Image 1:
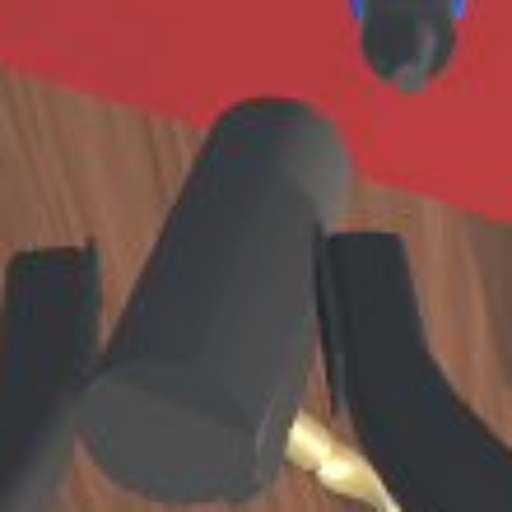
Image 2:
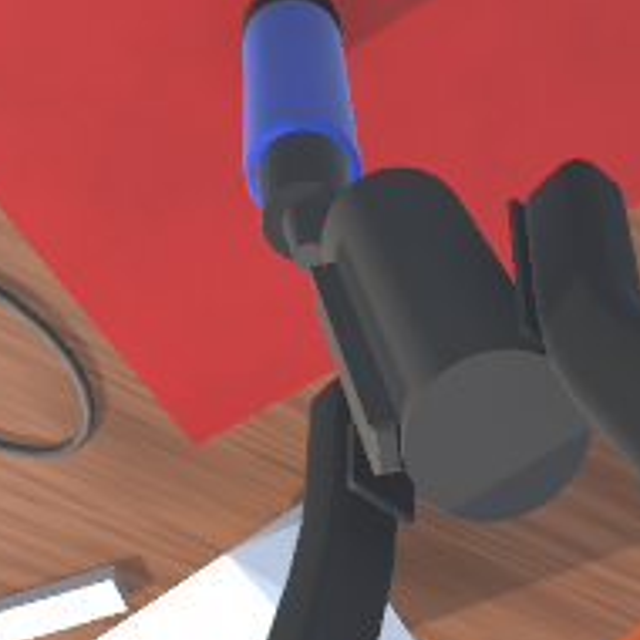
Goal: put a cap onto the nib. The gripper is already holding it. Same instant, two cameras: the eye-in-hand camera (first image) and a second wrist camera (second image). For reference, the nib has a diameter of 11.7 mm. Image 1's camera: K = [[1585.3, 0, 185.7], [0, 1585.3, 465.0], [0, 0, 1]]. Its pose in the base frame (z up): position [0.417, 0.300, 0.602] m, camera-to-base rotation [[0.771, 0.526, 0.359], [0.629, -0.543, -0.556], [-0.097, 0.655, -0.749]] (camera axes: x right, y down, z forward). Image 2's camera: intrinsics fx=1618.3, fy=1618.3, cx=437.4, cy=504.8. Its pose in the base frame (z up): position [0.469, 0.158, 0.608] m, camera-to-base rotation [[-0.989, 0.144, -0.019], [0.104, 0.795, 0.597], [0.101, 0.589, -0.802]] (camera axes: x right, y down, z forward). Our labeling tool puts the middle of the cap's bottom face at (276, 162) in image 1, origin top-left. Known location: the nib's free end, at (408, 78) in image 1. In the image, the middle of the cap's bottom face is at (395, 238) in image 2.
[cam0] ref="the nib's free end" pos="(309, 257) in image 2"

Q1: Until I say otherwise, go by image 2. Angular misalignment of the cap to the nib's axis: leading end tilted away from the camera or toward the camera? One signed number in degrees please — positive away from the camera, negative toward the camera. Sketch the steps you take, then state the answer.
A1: Leading end at (395, 238)
30 mm back along its center line: (459, 361)
If it were straight, that would be at (423, 397)
The difference has a component of 29.0 px toward the camera
At about 9.93 px/mm, that's 29.0 / 9.93 = 2.9 mm
Its tail end leans asin(2.9 / 30) = 6° that way, so its leading end points away from the camera
Final answer: 6
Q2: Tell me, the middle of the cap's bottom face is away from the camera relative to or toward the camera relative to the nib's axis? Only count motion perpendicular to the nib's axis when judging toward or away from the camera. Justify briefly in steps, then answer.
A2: Image 2: leading end at (395, 238), nib at (309, 257)
Image 1: leading end at (276, 162), nib at (408, 78)
Let g be the gap along the axis, d the offset away from image 2's camera, and s the offset to the right in image 2
s ≈ 9.2 mm
In image 2 it looks -1.3 mm out along the axis: 0.46 g + 0.89 d - 0.05 s = -1.3
In image 1 it looks 7.5 mm out along the axis: 0.46 g - 0.61 d - 0.65 s = 7.5
Solving: g = 16.6 mm, d = -9.5 mm
Final answer: Toward
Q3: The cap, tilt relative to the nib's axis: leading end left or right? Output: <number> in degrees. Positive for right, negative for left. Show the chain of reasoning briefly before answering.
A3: Leading end at (395, 238)
30 mm back along its center line: (459, 361)
If it were straight, that would be at (423, 397)
The difference has a component of 39.2 px right
At about 11.69 px/mm, that's 39.2 / 11.69 = 3.4 mm
Its tail end leans asin(3.4 / 30) = 7° that way, so its leading end points left
Final answer: -7
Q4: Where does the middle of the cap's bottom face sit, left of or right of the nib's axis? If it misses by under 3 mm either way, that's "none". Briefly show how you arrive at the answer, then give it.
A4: Leading end at (395, 238), nib at (309, 257)
Gap along the axis ≈ 16.7 mm
Pushed straight on, it lands at (383, 168)
Its miss has a component of 83.6 px right
Scale that way ≈ 9.04 px/mm
Offset = 83.6 / 9.04 = 9.2 mm
Final answer: Right
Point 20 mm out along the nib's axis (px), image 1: (410, 174)
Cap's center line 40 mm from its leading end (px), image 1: (178, 404)
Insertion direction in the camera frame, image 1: [0.10, -0.65, 0.75]
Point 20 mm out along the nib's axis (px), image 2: (317, 348)
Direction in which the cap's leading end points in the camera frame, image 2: [-0.20, -0.49, 0.85]
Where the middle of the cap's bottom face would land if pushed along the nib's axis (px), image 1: (284, 83)
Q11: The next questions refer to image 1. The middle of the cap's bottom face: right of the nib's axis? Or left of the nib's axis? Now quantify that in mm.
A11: Left, 13.3 mm
